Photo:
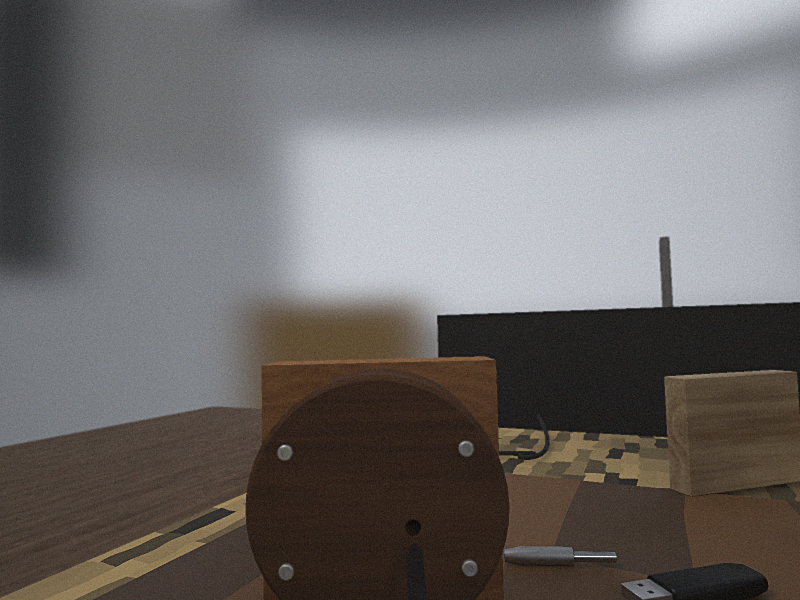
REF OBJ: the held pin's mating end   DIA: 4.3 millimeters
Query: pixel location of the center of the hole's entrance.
[413, 528]
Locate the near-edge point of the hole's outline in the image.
[412, 520]
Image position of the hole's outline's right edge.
[421, 527]
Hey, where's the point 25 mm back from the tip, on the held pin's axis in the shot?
[416, 588]
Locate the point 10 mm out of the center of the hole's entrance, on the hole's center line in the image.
[413, 541]
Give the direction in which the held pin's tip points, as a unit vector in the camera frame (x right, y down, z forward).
[0.01, 0.06, 1.00]
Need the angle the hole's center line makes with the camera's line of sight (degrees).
20°
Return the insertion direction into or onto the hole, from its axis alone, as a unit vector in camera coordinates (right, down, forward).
[0.01, 0.06, 1.00]
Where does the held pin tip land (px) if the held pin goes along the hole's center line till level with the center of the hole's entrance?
[413, 528]
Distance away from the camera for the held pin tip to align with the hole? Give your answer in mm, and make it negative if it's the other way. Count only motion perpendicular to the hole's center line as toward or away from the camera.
0
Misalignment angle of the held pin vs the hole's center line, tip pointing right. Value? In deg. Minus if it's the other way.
0
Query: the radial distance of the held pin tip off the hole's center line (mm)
0 mm
